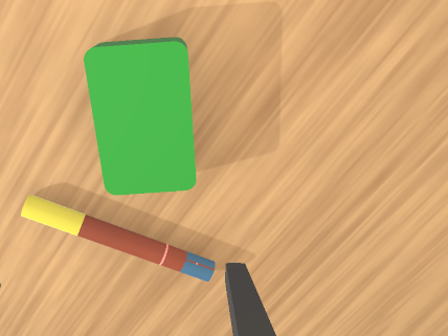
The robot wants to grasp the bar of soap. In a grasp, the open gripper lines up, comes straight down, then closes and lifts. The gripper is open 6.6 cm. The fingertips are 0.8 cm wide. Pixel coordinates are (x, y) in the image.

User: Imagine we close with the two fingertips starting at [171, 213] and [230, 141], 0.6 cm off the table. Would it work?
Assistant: No
